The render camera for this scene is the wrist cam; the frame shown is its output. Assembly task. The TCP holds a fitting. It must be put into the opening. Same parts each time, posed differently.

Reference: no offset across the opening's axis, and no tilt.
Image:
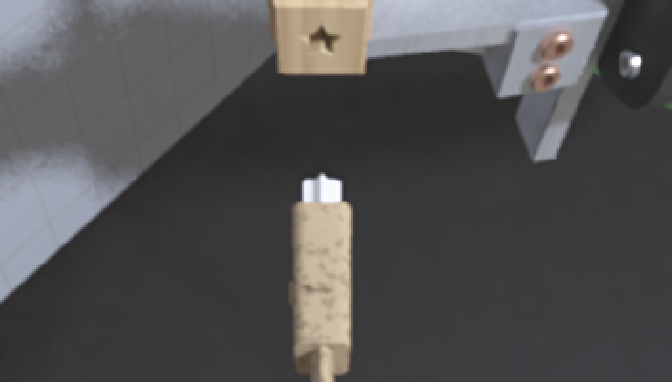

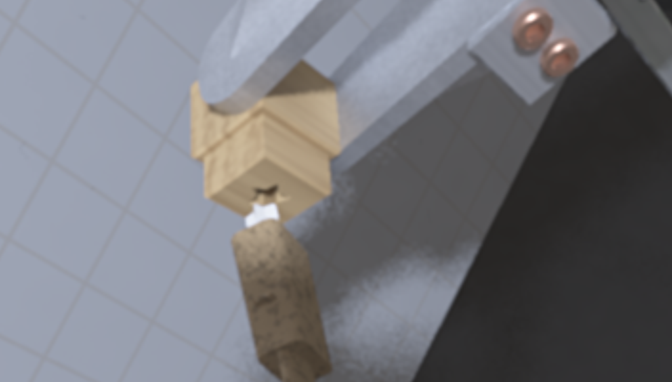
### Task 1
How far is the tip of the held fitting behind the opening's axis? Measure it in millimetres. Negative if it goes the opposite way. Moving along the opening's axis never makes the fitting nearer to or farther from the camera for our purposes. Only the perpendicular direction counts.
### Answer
-4.3
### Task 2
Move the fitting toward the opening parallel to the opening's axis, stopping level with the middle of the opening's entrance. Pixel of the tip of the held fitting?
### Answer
(261, 180)

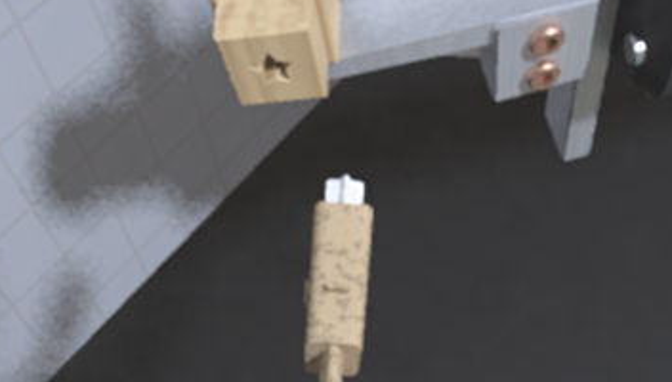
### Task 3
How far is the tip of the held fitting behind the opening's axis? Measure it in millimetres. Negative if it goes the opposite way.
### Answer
1.3
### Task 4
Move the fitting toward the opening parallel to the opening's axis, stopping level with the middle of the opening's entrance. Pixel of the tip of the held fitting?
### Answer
(346, 79)

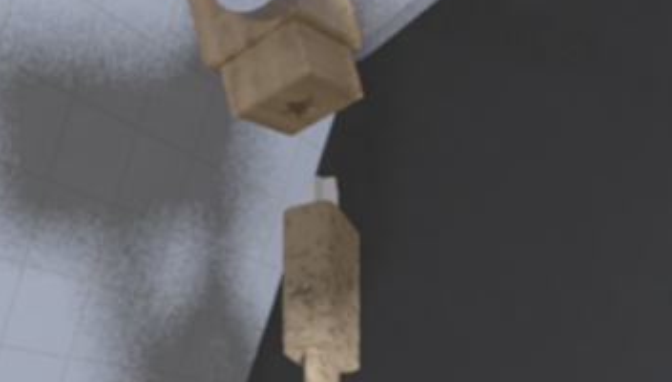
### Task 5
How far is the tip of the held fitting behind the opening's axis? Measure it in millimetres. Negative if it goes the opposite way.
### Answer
-1.3
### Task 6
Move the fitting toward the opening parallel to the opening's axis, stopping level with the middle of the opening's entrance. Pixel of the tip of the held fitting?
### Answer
(299, 104)

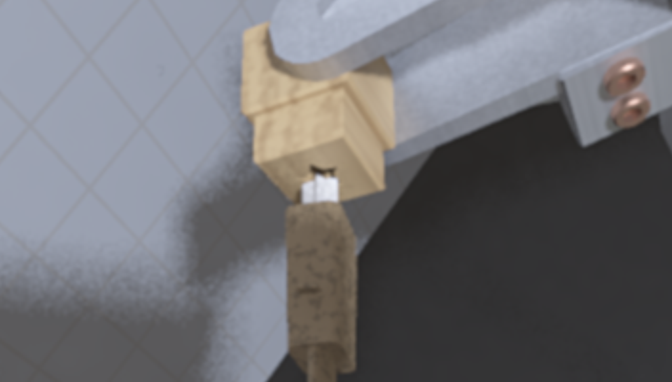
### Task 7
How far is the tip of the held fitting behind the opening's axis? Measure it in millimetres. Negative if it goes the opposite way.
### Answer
-0.2
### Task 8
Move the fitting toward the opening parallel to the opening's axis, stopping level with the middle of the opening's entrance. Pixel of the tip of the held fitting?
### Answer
(321, 176)

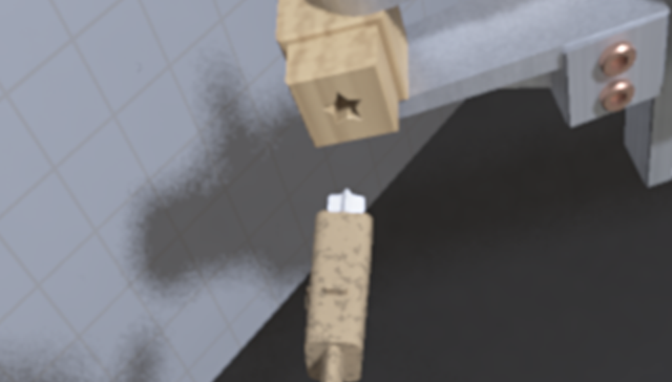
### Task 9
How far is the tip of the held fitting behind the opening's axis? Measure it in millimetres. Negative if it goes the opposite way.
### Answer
2.0
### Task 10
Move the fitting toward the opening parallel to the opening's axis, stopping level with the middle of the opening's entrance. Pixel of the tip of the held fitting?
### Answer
(348, 118)

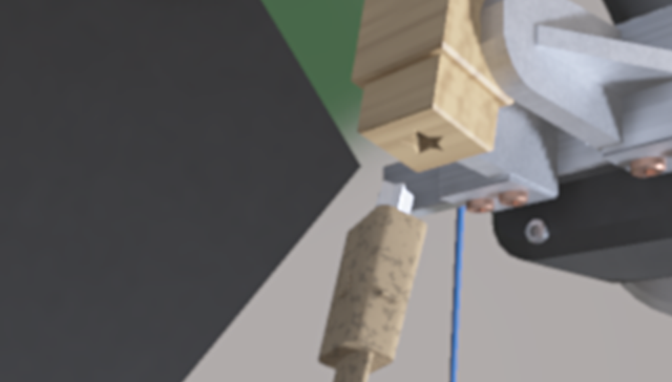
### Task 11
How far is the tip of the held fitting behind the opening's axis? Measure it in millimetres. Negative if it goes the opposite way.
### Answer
-0.8
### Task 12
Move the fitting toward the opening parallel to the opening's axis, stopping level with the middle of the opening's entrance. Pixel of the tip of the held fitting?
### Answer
(403, 137)

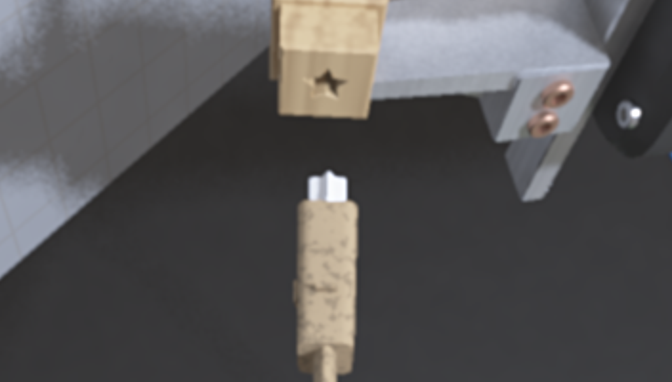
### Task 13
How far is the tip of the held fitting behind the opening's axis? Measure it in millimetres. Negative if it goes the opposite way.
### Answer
0.0
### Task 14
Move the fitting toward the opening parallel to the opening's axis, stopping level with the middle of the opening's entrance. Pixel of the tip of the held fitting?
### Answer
(327, 85)
